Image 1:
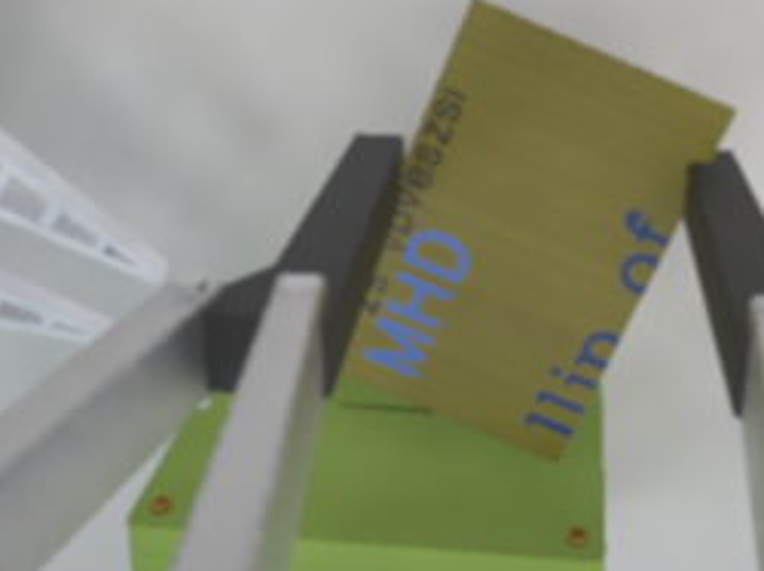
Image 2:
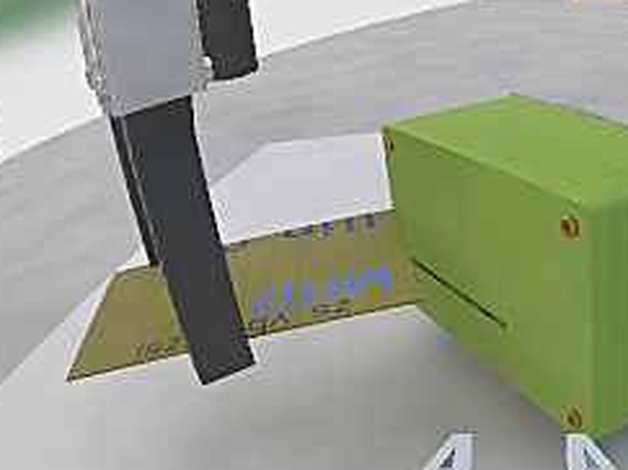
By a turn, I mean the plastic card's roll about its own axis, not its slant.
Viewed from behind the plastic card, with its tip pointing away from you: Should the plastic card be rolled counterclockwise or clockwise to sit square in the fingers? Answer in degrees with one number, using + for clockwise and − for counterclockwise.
-3

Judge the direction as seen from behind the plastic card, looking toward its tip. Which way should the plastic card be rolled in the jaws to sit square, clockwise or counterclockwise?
counterclockwise

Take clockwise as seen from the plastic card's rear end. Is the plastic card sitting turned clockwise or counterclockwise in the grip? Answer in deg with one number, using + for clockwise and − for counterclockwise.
+3

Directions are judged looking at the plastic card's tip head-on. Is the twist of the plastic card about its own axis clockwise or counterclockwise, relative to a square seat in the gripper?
counterclockwise
